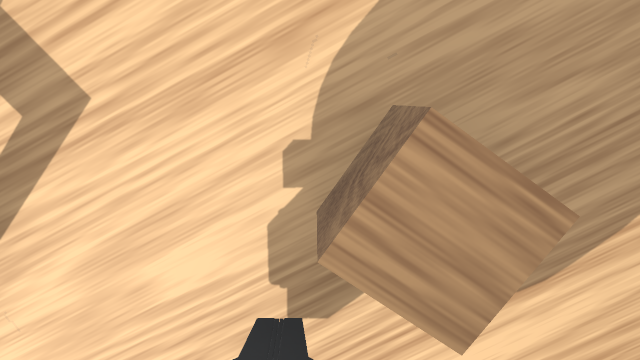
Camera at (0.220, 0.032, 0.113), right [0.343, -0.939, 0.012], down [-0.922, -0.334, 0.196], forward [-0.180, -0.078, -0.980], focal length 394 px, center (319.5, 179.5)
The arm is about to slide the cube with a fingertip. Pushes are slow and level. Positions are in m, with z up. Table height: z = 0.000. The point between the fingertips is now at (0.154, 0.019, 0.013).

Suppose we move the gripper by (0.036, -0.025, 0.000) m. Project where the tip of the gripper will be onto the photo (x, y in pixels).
(412, 258)

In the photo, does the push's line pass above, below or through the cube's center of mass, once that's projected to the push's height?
Below it

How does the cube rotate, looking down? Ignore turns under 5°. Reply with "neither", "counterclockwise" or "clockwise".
counterclockwise

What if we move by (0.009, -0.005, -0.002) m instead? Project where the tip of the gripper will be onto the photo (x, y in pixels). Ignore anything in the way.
(307, 317)
